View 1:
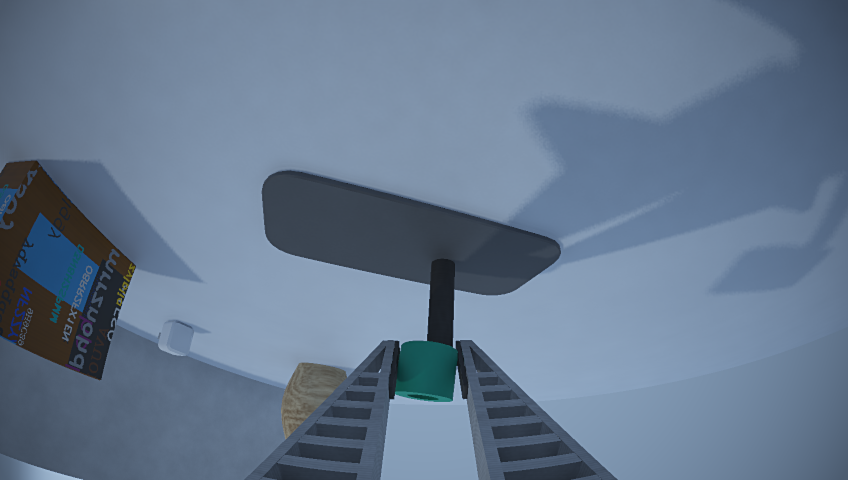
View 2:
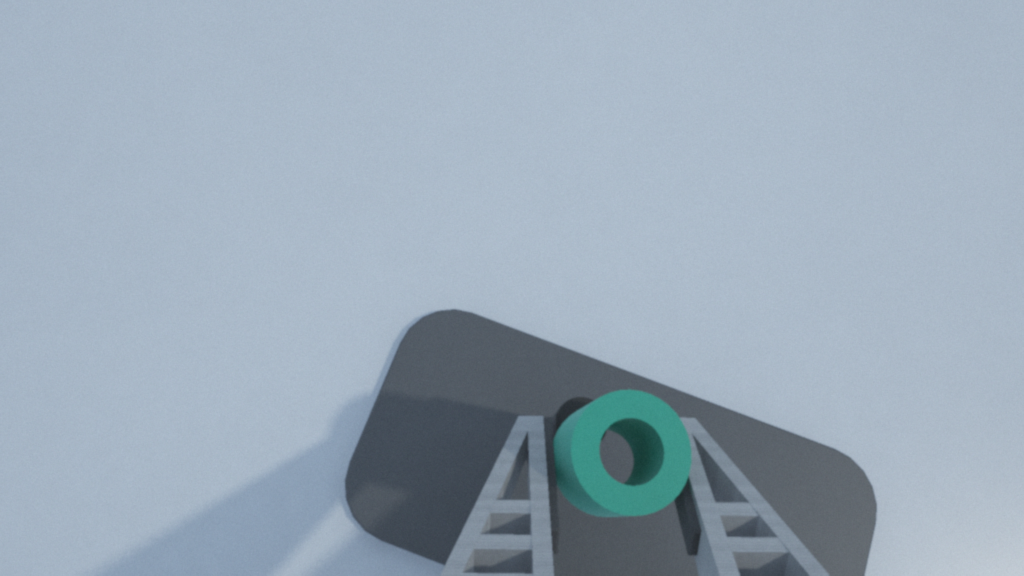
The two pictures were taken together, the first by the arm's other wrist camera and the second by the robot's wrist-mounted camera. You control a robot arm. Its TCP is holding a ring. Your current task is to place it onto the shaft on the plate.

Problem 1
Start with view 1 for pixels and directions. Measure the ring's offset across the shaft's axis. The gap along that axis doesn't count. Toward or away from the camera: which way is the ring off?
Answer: Toward the camera

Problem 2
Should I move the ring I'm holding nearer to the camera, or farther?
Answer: I should move it farther.

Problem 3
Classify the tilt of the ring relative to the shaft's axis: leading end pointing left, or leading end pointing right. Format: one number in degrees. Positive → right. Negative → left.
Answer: 4.4

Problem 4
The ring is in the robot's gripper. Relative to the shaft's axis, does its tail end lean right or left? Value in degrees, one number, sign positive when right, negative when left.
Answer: -4.4

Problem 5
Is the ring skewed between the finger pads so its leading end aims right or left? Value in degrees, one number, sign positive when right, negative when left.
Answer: 7.7

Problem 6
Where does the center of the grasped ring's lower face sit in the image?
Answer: (429, 348)

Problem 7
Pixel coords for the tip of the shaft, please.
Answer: (439, 346)

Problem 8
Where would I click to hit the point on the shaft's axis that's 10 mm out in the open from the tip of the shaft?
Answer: (438, 378)

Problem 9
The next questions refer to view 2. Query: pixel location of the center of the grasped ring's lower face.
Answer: (604, 459)

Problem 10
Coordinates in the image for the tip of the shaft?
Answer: (581, 422)

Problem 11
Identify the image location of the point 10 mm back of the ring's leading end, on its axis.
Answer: (623, 454)

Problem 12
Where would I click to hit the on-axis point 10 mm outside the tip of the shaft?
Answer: (592, 413)

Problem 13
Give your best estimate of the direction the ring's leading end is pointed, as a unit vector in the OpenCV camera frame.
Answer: [-0.15, 0.27, 0.95]

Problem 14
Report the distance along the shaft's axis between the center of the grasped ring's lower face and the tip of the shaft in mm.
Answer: 2.3 mm

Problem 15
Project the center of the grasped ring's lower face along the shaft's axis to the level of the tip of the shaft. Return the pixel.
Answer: (601, 461)

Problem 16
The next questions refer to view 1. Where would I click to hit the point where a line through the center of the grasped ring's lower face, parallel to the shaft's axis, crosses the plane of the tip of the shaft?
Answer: (430, 341)
